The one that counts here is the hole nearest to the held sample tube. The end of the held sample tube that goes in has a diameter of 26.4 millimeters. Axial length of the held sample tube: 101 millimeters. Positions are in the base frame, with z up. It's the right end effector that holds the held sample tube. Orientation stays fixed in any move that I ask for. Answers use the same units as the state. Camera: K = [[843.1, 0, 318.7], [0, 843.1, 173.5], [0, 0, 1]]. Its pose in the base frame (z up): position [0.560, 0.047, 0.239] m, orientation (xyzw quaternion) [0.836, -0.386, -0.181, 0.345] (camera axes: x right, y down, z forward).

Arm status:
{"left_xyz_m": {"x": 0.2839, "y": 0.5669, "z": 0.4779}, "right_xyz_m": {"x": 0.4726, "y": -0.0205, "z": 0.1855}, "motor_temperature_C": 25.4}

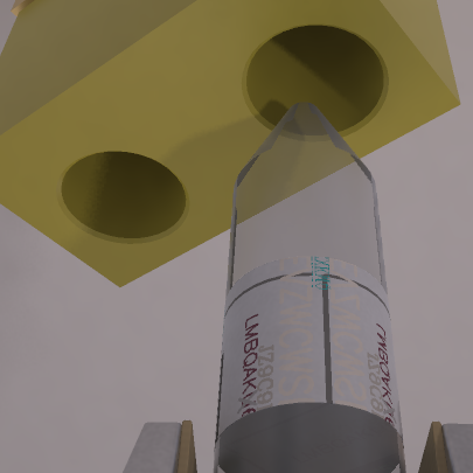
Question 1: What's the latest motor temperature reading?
25.4 C

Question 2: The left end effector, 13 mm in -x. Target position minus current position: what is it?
{"x": -0.0130, "y": 0.0000, "z": 0.0000}

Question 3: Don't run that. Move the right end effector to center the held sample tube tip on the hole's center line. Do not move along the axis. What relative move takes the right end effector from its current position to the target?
{"x": 0.0061, "y": 0.0019, "z": -0.0004}
